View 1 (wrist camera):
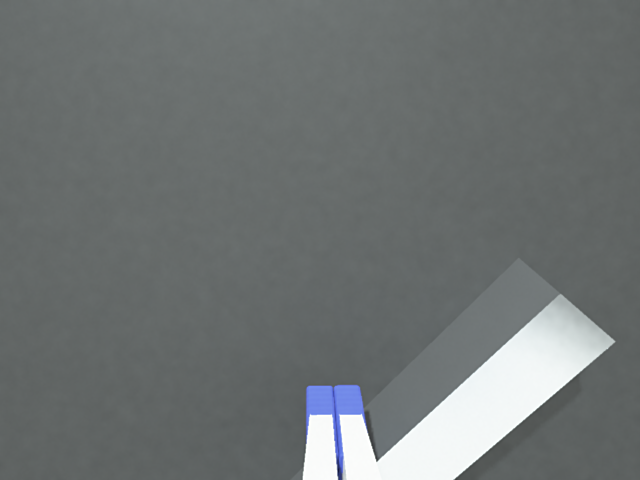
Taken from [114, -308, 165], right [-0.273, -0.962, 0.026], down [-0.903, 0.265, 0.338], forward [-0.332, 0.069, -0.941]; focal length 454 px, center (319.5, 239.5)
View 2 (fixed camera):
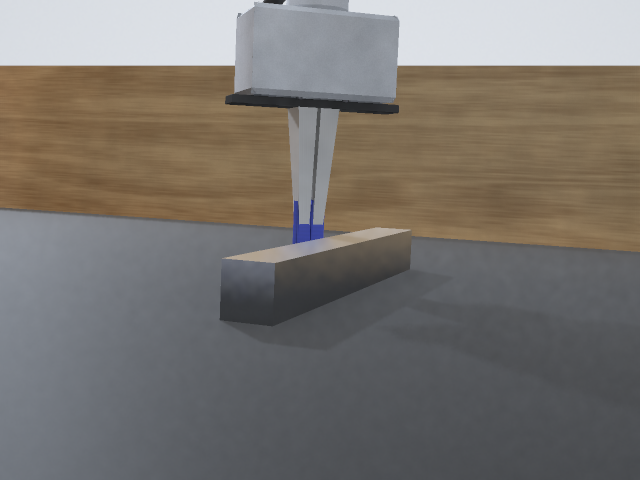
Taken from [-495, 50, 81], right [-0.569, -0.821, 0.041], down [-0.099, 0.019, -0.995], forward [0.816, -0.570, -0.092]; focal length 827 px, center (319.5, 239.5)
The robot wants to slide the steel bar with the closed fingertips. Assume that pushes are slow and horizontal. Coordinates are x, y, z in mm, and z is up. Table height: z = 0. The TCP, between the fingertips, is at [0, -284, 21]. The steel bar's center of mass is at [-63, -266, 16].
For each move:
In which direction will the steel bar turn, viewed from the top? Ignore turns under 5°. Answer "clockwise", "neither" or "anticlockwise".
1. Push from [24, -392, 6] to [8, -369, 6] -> neither
